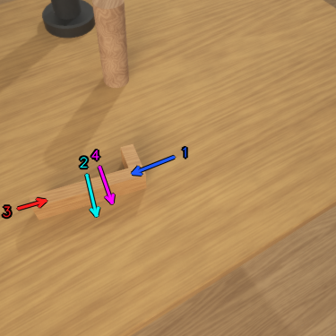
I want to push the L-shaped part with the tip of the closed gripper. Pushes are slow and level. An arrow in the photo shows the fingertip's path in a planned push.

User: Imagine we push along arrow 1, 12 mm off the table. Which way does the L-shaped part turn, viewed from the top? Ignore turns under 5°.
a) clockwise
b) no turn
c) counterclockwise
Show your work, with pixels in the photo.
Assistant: The push goes from (173, 157) to (133, 173).
In the photo, it goes mostly left.
The center of mass is at (99, 185).
The push's line passes through the center of mass.
Pushing left, through the center of mass, slides it with almost no turn.
Answer: b
